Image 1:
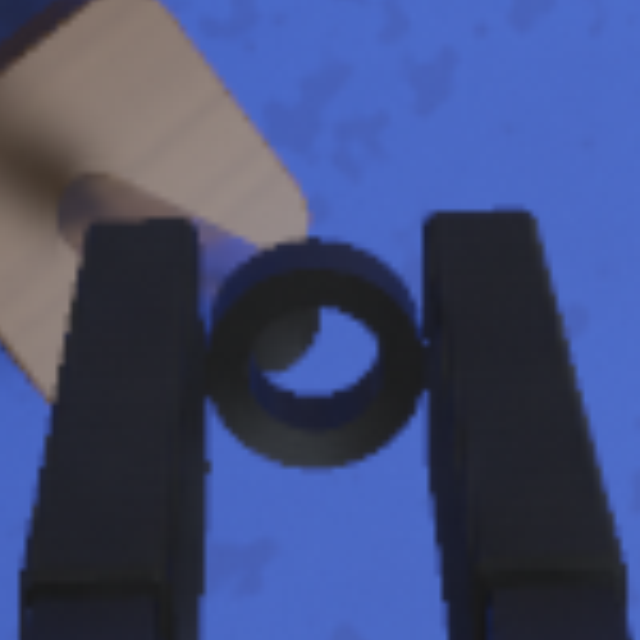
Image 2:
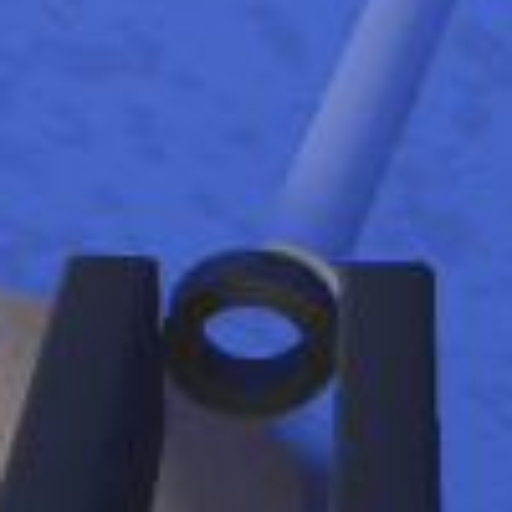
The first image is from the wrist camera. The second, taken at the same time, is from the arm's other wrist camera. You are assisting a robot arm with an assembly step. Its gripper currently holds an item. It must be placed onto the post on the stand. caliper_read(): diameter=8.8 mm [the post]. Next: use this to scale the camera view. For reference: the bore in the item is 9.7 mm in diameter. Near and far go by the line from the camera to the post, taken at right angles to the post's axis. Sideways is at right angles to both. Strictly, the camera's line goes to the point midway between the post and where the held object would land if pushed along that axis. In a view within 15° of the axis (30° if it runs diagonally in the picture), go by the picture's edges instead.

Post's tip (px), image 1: (266, 315)
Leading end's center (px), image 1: (314, 335)
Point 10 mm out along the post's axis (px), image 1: (306, 339)
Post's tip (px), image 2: (295, 271)
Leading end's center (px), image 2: (253, 316)
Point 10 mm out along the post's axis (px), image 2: (256, 362)
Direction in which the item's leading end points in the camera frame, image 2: [-0.01, -0.45, 0.89]
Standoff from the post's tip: 6.1 mm
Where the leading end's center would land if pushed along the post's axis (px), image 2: (277, 263)
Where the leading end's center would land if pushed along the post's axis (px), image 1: (289, 321)

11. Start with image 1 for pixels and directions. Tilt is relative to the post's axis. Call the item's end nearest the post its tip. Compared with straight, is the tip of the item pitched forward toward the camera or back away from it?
The tip is pitched back away from the camera.

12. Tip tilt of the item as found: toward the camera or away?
As found, the tip is tilted 4° away from the camera.

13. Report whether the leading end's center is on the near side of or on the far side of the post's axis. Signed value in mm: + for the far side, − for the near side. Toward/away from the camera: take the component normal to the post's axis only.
+1.8

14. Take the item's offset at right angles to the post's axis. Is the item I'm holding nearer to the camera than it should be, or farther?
It's farther than it should be.
